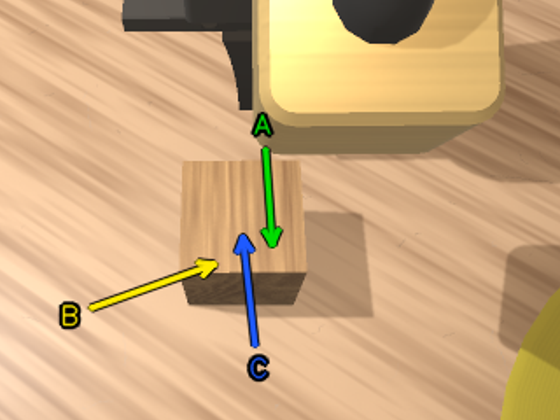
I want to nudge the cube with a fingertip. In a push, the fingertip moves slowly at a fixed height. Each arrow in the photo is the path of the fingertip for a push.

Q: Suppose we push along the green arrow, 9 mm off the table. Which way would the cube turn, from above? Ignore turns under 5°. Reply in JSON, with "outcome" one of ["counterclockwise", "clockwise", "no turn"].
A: {"outcome": "clockwise"}
